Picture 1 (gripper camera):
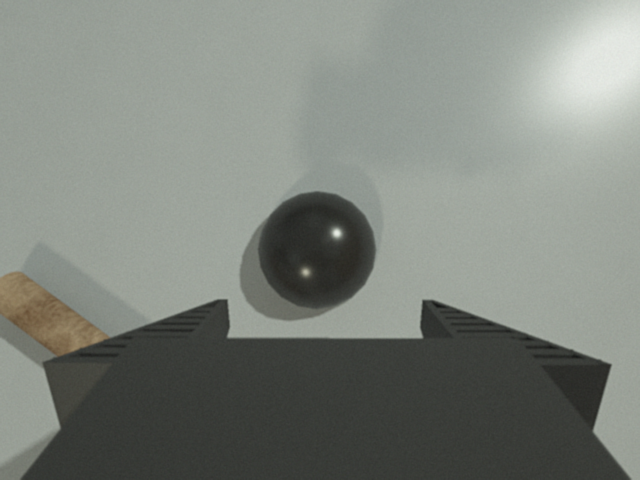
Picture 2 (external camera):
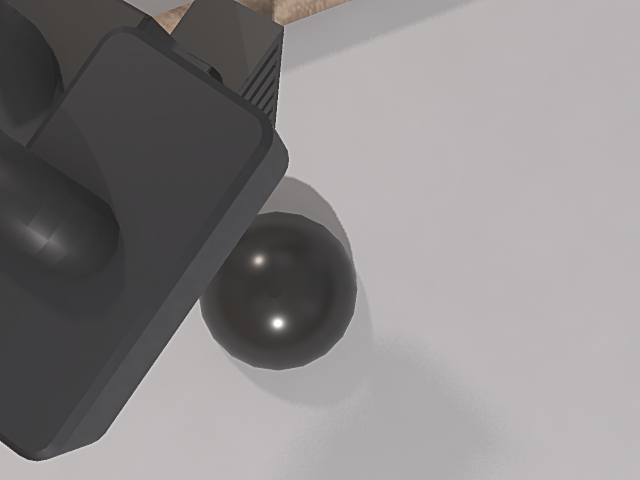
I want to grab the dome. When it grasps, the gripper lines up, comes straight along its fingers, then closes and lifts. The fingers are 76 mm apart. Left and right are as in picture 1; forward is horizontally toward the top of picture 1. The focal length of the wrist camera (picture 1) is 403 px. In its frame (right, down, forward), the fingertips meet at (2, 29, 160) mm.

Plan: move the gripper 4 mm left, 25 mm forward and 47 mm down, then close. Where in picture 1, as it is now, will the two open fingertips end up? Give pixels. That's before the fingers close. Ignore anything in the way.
(243, 256) and (390, 256)

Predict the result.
It slips out of the fingers as they lift.
